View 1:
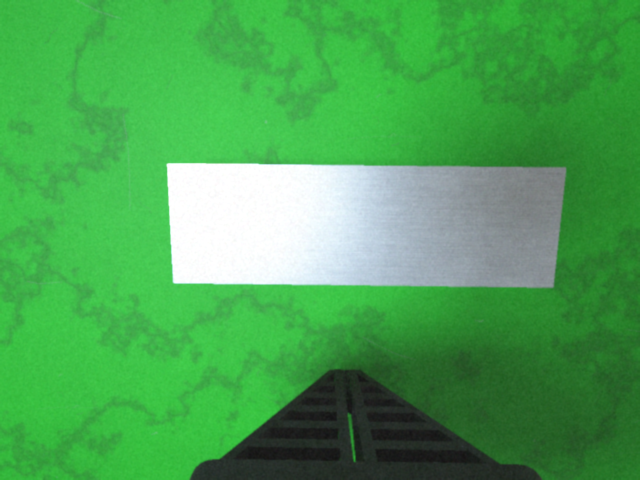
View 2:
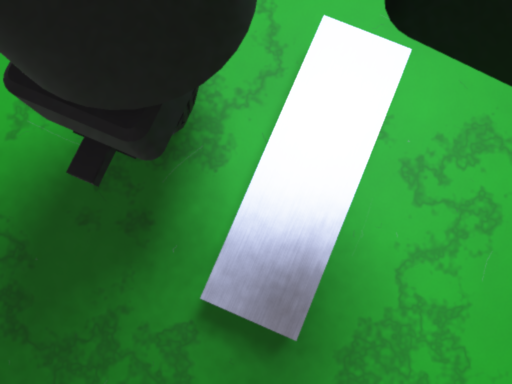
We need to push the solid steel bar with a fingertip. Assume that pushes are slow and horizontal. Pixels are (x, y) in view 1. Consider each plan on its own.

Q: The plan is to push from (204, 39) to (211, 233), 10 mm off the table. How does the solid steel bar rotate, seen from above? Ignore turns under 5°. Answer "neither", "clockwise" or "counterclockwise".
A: counterclockwise

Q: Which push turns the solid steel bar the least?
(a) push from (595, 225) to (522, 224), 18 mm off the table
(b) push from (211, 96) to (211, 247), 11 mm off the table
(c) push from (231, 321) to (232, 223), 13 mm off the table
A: (a)

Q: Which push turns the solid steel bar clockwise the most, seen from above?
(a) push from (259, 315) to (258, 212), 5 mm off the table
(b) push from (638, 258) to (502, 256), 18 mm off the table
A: (a)

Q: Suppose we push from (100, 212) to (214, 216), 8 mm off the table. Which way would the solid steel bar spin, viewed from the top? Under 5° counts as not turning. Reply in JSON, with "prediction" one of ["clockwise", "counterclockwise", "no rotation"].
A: {"prediction": "no rotation"}

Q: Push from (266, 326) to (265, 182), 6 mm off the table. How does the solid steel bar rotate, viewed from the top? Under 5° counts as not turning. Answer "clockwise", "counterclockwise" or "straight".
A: clockwise

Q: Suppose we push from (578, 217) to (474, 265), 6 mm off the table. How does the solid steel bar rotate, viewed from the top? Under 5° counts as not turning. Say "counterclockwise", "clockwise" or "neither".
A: clockwise

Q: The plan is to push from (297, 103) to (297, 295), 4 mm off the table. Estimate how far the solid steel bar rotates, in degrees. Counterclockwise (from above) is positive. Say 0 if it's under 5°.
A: 43

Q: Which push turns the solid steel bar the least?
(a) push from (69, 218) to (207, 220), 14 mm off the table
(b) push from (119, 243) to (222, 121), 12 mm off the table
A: (a)
